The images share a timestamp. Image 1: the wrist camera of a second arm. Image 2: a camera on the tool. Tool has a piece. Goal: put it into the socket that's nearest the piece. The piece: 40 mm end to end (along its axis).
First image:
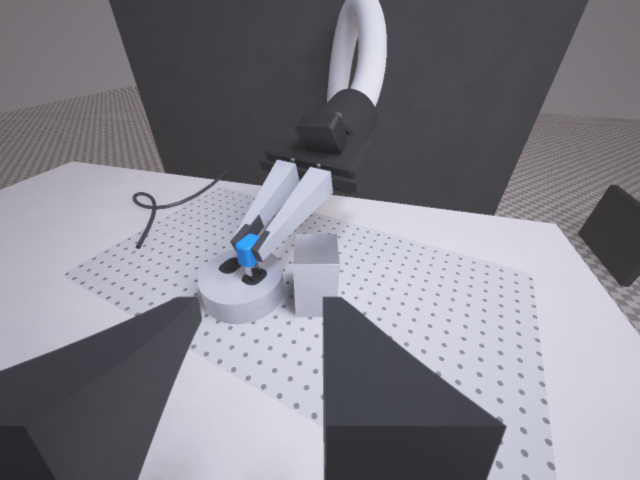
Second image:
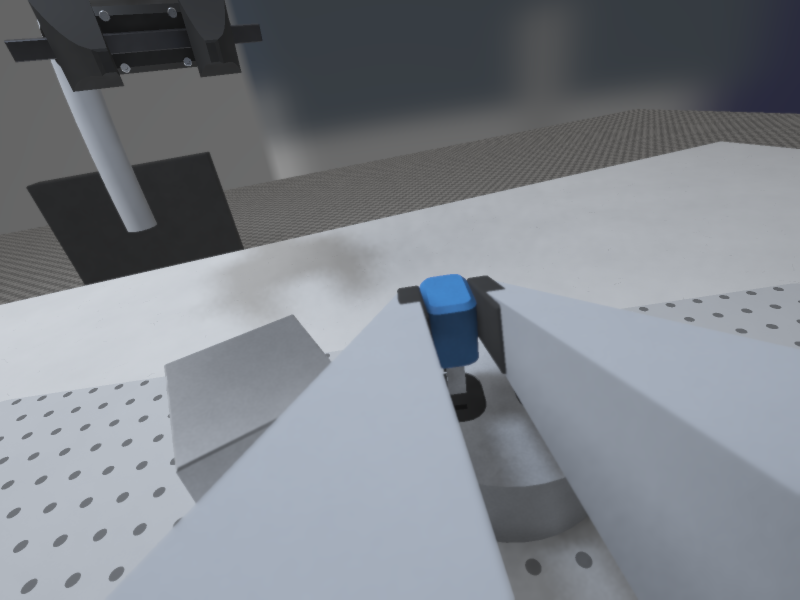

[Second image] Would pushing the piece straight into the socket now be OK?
Not yet. Roll the piece 3° clockwise, as seen from its upper end. Then guide it straight in.
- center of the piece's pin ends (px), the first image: (253, 271)
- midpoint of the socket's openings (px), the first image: (254, 276)
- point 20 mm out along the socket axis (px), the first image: (252, 261)
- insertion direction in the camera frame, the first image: [-0.01, 0.80, 0.60]
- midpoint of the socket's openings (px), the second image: (455, 395)
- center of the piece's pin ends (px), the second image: (454, 381)
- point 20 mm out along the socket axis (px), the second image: (451, 354)
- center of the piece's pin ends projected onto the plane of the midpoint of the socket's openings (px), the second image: (455, 394)
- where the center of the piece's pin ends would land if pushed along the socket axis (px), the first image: (254, 276)
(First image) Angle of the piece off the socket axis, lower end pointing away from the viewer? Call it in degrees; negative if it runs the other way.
0
